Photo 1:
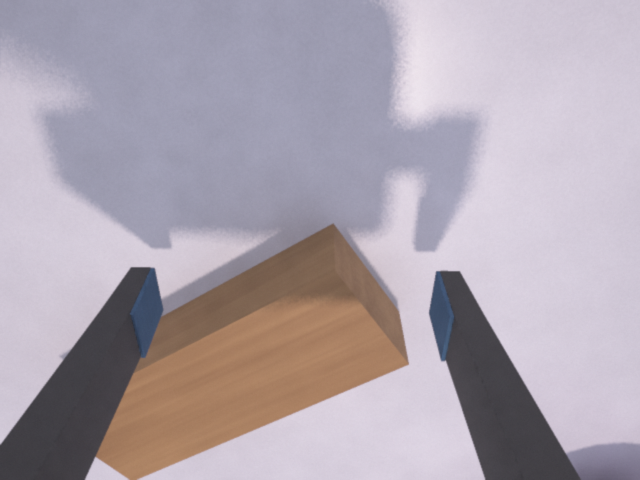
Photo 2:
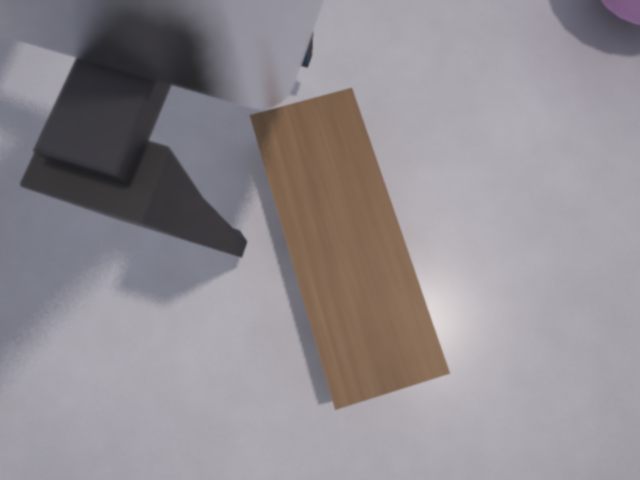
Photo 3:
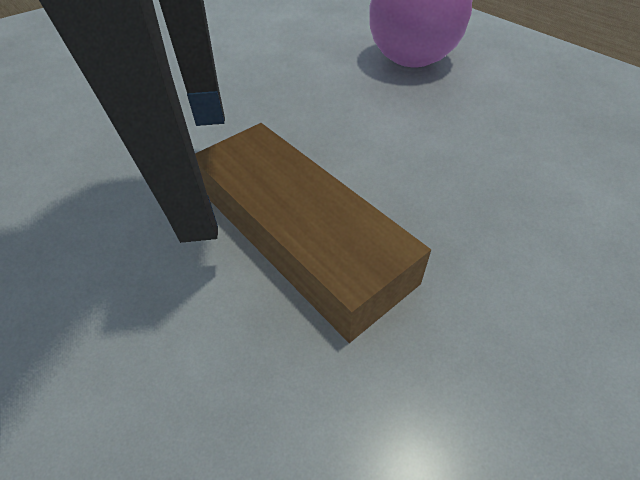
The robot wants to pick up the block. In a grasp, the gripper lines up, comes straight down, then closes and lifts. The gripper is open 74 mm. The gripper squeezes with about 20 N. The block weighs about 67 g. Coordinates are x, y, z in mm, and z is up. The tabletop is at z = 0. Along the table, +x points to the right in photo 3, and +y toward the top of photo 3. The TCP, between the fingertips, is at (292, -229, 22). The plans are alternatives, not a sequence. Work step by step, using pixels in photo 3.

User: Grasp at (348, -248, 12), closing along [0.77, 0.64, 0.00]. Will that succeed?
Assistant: Open fingertips: (258, 257) and (383, 179)
Their height above the table: 12 mm
Way in: clear.
The fingers overlap it by 12 mm from their tips.
Width at the pads: 41 mm
Once gripped, the pads press on it head-on.
Weight: about 67 g
Center of mass: (298, 216), 7 mm horizontally from the middle of where it's gripped
The pads can hold that.
Answer: Yes.

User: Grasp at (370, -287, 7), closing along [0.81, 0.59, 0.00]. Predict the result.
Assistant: Open fingertips: (307, 342) and (447, 249)
Their height above the table: 7 mm
Way in: clear.
The fingers overlap it by 17 mm from their tips.
Width at the pads: 42 mm
Once gripped, the pads press on it head-on.
Weight: about 67 g
Center of mass: (298, 216), 53 mm horizontally from the middle of where it's gripped
The pads can hold that.
Answer: It's held firmly, and lifts cleanly.

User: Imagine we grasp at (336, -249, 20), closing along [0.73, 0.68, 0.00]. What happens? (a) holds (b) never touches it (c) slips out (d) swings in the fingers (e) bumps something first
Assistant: Open fingertips: (228, 248) and (357, 165)
Their height above the table: 20 mm
Way in: clear.
The fingers overlap it by 4 mm from their tips.
Width at the pads: 42 mm
Once gripped, the pads press on it head-on.
Weight: about 67 g
Center of mass: (298, 216), 0 mm horizontally from the middle of where it's gripped
The pads can hold that.
Answer: a

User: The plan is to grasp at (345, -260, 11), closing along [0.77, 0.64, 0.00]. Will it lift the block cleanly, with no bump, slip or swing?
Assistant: Open fingertips: (249, 281) and (379, 196)
Their height above the table: 11 mm
Way in: clear.
The fingers overlap it by 12 mm from their tips.
Width at the pads: 41 mm
Once gripped, the pads press on it head-on.
Weight: about 67 g
Center of mass: (298, 216), 15 mm horizontally from the middle of where it's gripped
The pads can hold that.
Answer: Yes.

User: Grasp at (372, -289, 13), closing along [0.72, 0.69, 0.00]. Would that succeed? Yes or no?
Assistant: Open fingertips: (320, 349) and (446, 235)
Their height above the table: 13 mm
Way in: clear.
The fingers overlap it by 10 mm from their tips.
Width at the pads: 41 mm
Once gripped, the pads press on it head-on.
Weight: about 67 g
Center of mass: (298, 216), 54 mm horizontally from the middle of where it's gripped
The pads can hold that.
Answer: Yes

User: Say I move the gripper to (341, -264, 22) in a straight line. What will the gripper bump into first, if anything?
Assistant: Path of the gripper's tip: (205, 170) to (309, 225)
Height above the table: 22 mm to 22 mm
After 15 mm, a finger hits the block at (244, 130).
Answer: The block

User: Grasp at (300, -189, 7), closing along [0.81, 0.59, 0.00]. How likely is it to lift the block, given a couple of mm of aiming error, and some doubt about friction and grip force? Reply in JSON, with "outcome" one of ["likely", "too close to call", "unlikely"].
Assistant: Open fingertips: (177, 171) and (294, 121)
Their height above the table: 7 mm
Way in: clear.
Between the pads: nothing. They close 3 mm to the side of it.
Answer: {"outcome": "unlikely"}

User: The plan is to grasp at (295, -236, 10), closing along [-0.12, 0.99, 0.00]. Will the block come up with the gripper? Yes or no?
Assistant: Open fingertips: (218, 152) and (210, 260)
Their height above the table: 10 mm
Way in: clear.
The fingers overlap it by 13 mm from their tips.
They meet a corner or a slope.
That's too steep for friction to hold.
Answer: No
